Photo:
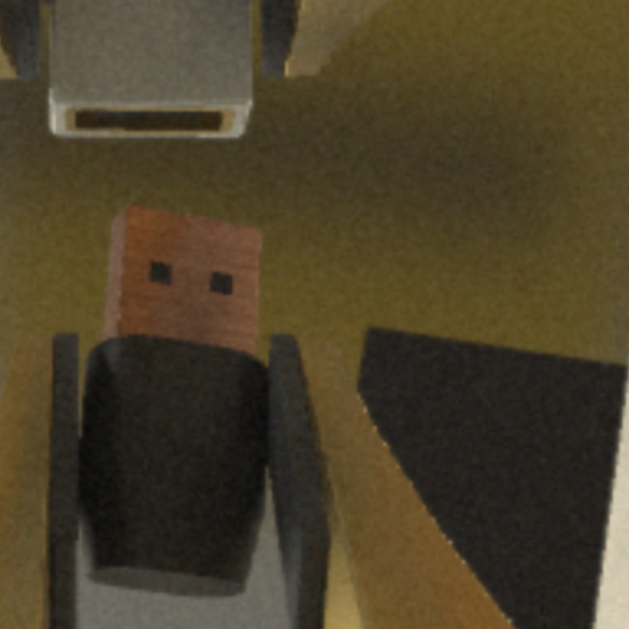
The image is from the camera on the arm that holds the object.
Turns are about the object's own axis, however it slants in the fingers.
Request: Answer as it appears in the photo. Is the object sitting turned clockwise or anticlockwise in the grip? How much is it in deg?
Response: 15.6° clockwise

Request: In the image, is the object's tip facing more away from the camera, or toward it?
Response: away

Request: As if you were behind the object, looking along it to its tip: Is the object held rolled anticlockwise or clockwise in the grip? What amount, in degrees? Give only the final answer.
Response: 15.6° clockwise
